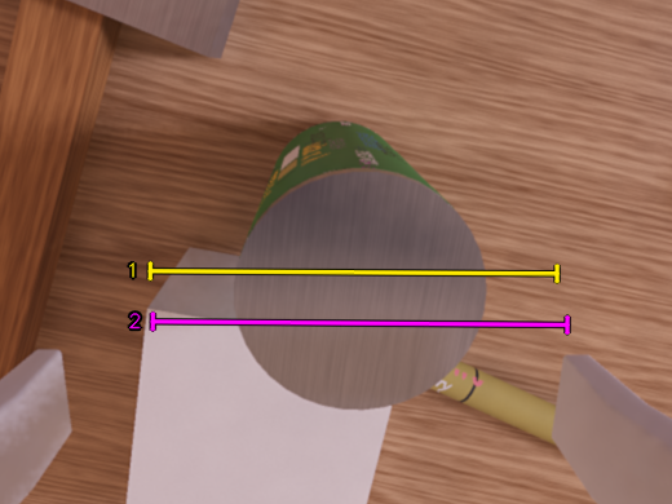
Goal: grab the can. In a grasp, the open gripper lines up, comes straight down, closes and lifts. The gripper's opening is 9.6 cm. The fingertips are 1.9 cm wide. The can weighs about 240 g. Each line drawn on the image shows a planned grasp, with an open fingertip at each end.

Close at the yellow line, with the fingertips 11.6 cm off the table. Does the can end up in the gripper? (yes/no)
yes
